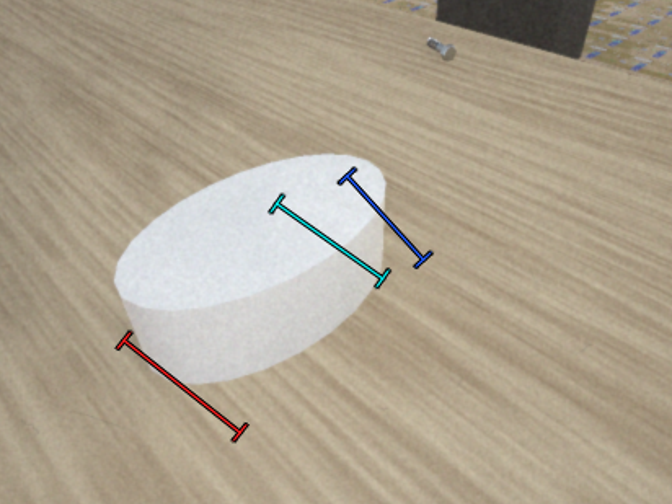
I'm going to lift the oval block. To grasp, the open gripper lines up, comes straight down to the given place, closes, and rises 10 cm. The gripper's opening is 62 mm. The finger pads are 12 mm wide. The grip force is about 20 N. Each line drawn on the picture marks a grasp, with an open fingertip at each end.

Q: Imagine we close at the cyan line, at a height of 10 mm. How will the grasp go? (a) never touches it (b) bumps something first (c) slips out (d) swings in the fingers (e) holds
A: e
